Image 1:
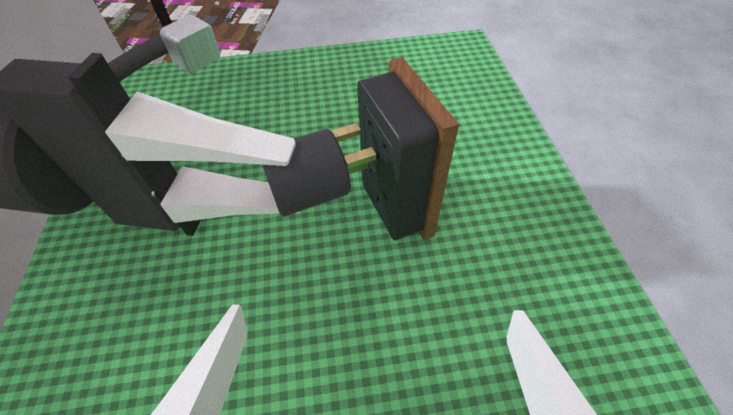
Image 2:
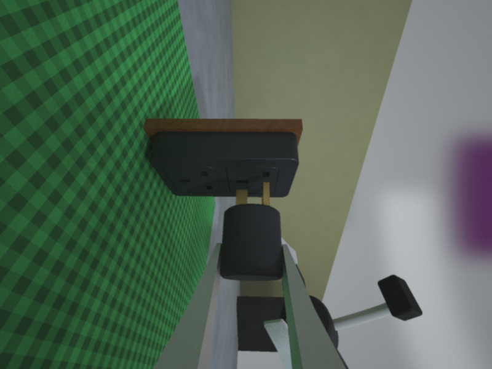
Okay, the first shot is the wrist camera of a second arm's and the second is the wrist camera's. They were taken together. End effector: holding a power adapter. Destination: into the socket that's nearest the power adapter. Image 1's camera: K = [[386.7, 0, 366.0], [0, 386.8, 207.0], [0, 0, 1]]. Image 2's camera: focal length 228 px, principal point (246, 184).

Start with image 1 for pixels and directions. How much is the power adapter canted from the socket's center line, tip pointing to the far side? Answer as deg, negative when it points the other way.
0
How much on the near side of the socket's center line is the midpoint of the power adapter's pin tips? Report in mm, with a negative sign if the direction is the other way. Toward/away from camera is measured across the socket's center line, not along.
0
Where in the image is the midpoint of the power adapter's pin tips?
(367, 152)
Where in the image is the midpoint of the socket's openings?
(378, 148)
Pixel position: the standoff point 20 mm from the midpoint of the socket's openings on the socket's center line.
(347, 158)
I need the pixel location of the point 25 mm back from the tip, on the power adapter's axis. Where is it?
(327, 164)
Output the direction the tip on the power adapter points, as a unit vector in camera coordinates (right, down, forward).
[0.92, -0.33, 0.21]
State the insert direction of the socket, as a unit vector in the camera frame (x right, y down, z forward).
[0.92, -0.33, 0.21]
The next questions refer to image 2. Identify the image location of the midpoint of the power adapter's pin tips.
(252, 190)
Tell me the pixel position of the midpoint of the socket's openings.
(252, 181)
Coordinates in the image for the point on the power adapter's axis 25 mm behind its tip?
(251, 223)
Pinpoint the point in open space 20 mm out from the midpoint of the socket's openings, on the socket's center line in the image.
(251, 206)
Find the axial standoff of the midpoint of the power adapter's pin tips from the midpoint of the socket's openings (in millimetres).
7 mm
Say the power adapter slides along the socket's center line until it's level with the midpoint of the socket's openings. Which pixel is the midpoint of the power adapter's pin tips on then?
(252, 181)
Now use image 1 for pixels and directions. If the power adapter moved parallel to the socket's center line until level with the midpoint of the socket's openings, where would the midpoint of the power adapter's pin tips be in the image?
(378, 148)
